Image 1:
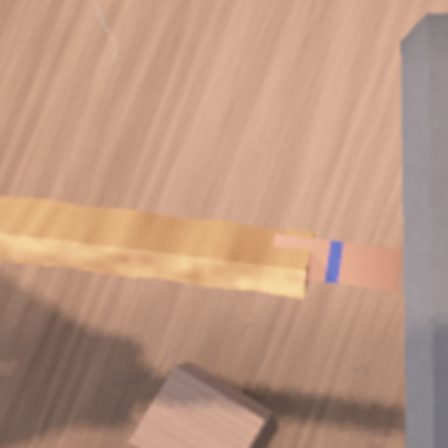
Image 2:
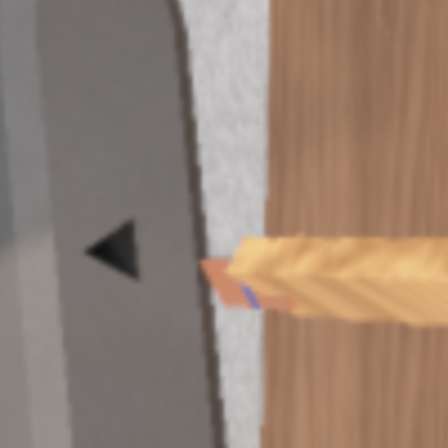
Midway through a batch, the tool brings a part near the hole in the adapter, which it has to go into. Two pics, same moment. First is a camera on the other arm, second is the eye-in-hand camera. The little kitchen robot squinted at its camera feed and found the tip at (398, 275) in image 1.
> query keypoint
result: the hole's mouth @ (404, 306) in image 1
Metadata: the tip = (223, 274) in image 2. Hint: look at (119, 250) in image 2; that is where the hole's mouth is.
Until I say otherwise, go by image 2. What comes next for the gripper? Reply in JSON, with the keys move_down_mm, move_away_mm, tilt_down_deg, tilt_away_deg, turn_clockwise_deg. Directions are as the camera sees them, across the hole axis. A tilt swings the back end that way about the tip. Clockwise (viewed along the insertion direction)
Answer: {"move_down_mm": -3.5, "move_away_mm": -6.3, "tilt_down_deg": -8, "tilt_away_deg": 2, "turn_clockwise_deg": -32}
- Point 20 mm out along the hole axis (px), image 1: (131, 309)
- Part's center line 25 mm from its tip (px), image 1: (87, 237)
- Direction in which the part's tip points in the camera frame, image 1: [0.99, 0.12, -0.06]
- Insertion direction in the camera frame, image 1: [1.00, -0.01, -0.07]
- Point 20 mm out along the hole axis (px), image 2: (254, 204)
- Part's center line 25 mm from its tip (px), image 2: (414, 281)
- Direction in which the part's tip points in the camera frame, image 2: [-0.54, 0.01, 0.84]
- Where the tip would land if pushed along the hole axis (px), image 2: (220, 275)
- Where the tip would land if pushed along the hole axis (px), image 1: (403, 275)
